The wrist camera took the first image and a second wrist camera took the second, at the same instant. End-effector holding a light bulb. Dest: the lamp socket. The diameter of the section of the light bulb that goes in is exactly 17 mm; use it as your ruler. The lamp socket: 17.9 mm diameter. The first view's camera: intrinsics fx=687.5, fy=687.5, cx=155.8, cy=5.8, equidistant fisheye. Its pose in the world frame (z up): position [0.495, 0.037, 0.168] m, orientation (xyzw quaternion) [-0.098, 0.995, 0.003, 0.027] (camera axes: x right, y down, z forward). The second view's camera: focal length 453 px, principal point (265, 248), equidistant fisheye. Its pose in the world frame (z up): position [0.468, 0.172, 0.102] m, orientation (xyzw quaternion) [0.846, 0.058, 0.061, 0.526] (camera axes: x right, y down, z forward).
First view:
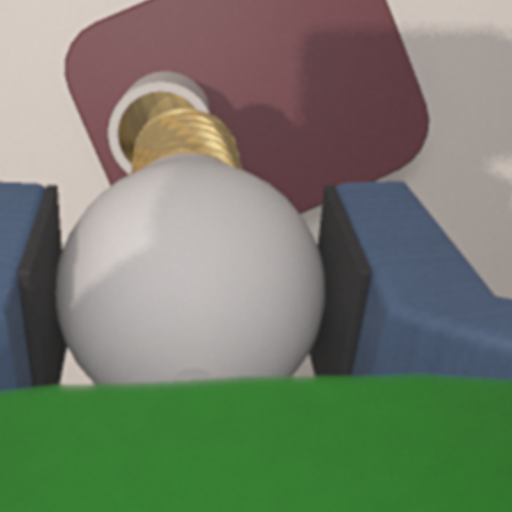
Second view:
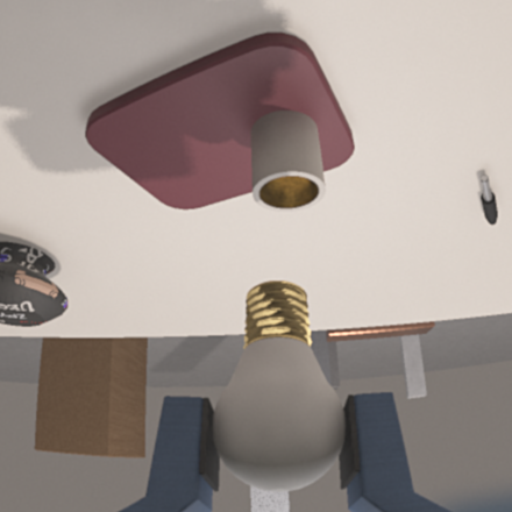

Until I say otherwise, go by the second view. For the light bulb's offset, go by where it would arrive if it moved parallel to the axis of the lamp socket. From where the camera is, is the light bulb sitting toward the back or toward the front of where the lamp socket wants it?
back

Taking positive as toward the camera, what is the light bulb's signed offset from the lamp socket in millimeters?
-2 mm

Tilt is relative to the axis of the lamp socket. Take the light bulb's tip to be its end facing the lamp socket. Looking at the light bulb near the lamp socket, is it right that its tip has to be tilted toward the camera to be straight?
Yes

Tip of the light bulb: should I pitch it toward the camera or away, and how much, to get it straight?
Toward, 13.9°

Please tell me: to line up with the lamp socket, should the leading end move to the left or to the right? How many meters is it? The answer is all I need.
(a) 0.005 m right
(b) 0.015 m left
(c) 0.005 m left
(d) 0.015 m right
a

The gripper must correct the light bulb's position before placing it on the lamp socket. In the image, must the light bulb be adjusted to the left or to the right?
To the right
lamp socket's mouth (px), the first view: (160, 134)
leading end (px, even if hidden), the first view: (185, 154)
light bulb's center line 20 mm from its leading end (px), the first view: (187, 219)
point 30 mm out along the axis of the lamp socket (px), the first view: (152, 168)
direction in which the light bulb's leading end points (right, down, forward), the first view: [0.02, -0.24, 0.97]
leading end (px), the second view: (276, 296)
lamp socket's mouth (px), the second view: (289, 193)
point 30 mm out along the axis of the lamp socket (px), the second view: (296, 289)
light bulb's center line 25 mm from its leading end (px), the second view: (278, 383)
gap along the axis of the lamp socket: 0.031 m
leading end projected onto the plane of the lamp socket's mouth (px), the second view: (271, 198)
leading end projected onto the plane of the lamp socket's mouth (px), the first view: (186, 121)
